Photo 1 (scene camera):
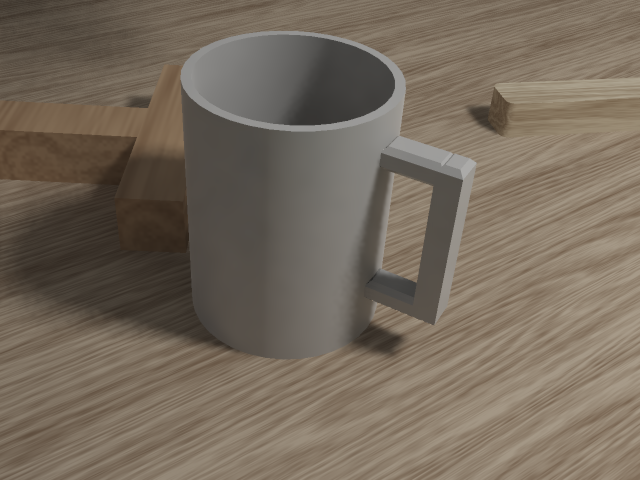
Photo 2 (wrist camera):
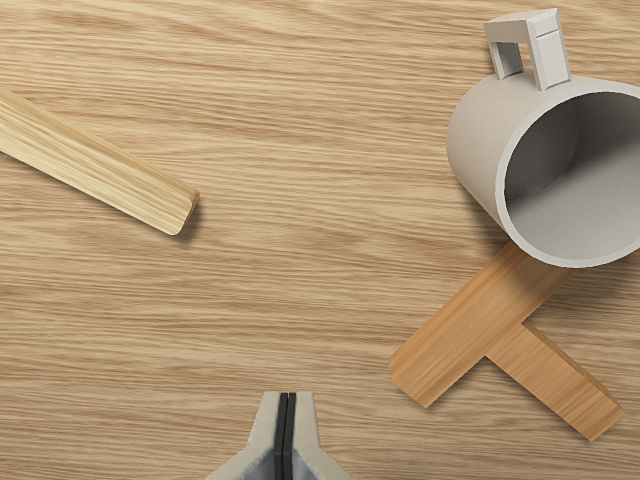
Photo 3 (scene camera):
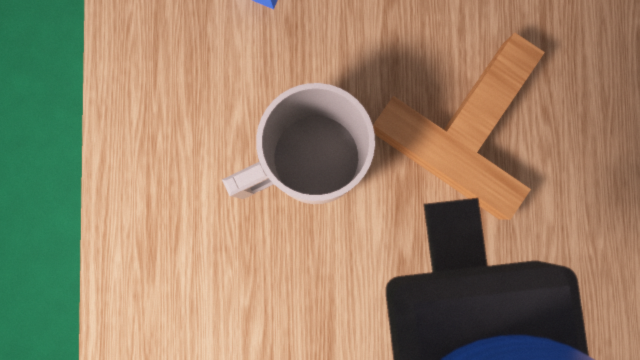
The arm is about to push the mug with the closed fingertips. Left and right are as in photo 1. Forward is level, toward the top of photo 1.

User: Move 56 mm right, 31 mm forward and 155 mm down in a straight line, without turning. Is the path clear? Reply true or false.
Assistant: true
